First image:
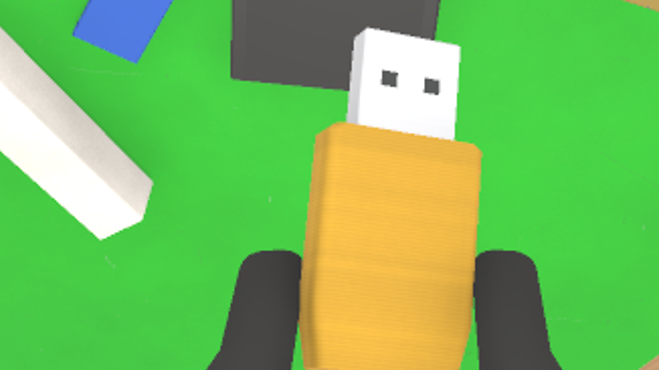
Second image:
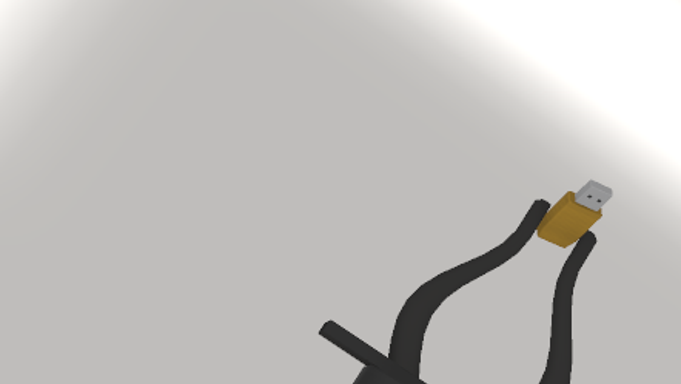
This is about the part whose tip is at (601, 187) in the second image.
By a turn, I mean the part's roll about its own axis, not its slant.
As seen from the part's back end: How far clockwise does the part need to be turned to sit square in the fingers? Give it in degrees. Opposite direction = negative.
-21.5
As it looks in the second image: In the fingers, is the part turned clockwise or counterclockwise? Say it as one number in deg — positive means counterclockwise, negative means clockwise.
21.5
